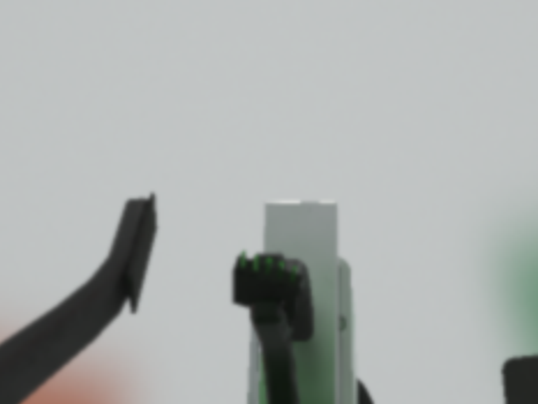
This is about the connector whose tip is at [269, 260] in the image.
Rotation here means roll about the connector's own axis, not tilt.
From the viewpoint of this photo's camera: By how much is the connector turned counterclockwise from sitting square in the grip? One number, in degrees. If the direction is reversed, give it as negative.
-16
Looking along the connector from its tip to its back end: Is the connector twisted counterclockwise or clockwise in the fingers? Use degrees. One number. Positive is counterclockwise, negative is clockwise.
-16
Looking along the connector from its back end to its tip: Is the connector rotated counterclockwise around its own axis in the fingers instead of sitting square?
Yes
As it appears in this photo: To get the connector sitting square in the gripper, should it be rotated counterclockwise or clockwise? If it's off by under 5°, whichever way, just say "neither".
Counterclockwise
